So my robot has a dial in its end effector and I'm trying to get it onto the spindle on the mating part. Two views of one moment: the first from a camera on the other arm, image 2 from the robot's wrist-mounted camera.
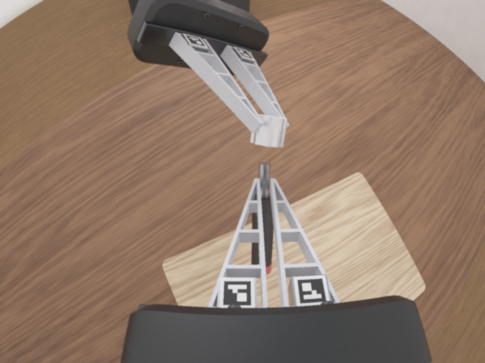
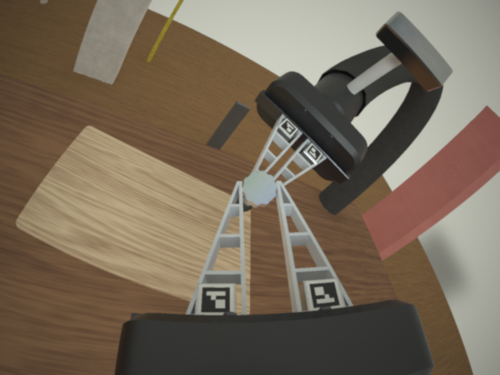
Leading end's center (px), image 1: [266, 143]
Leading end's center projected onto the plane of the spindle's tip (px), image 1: [266, 165]
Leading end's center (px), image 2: [257, 192]
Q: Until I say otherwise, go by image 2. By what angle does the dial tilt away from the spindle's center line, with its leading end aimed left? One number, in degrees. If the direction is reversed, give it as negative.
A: -7
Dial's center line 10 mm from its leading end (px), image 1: [268, 127]
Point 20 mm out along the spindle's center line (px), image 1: [265, 132]
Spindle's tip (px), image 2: [249, 199]
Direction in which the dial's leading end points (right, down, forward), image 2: [-0.05, 0.16, 0.99]
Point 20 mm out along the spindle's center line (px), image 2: [254, 197]
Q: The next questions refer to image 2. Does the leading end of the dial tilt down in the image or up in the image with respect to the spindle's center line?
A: Down
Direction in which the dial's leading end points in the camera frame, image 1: [-0.12, 0.94, 0.31]
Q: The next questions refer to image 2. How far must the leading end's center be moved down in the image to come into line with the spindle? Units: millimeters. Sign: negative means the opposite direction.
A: +4.3
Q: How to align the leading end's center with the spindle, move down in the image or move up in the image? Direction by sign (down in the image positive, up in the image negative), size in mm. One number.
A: +4.3
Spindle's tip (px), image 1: [264, 163]
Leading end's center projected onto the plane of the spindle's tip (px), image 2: [254, 193]
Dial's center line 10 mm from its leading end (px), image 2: [259, 189]
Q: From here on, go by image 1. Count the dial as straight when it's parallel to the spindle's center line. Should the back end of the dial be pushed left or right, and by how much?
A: Left, 7°
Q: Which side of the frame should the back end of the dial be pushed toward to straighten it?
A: Left
